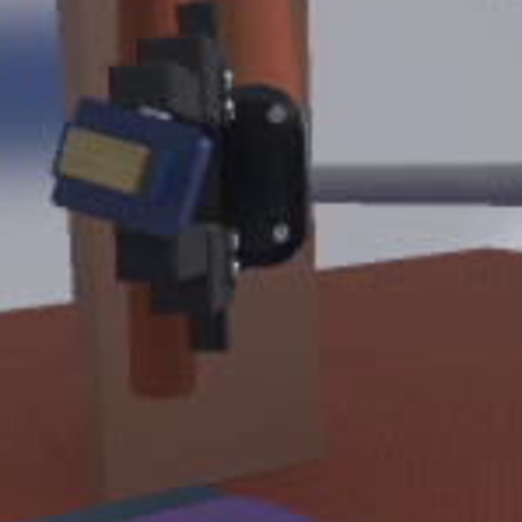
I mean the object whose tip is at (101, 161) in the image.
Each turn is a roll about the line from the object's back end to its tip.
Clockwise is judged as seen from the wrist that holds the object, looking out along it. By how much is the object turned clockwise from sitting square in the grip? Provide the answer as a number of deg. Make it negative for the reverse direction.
-19
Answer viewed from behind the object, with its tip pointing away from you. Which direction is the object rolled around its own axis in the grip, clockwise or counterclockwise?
counterclockwise
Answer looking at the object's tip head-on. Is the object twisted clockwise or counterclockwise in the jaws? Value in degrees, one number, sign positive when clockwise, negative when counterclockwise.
19
